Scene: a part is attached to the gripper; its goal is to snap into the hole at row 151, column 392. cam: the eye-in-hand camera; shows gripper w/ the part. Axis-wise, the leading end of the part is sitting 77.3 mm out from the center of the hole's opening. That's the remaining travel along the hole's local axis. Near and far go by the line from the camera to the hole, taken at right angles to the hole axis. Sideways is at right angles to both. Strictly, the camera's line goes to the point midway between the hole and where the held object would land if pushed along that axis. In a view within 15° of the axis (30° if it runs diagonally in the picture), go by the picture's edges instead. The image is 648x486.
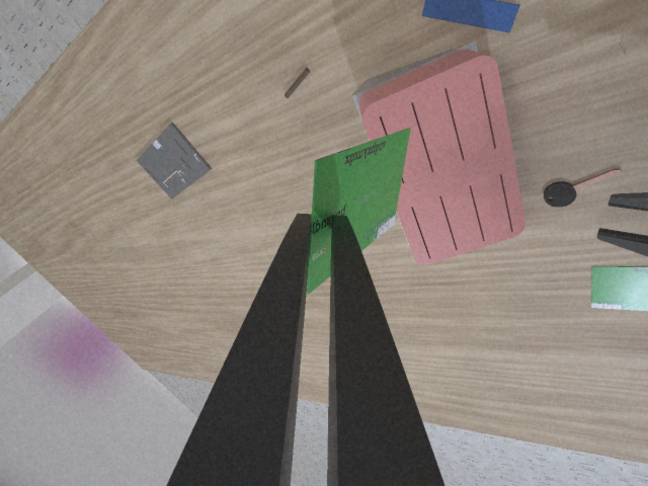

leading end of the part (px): (401, 179)
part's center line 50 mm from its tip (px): (357, 205)
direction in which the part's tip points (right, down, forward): [0.54, -0.36, 0.76]
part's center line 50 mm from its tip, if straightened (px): (419, 225)
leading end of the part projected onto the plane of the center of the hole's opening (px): (384, 136)
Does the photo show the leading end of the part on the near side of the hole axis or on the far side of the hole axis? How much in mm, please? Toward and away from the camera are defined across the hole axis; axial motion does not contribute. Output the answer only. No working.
near side, 13 mm
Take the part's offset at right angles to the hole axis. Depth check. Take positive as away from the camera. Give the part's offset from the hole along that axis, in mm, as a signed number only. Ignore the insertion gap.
-13
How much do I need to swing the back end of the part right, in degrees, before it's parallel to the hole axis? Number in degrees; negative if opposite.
25.1
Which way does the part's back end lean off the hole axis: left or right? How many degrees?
left, 25.1 deg
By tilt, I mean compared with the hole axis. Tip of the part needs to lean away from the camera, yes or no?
No
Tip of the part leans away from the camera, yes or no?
Yes
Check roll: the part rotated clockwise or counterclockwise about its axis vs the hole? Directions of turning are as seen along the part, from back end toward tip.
clockwise
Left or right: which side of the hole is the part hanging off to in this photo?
left
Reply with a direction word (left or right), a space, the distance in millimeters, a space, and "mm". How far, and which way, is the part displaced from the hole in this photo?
left 1 mm
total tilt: 32.2 deg
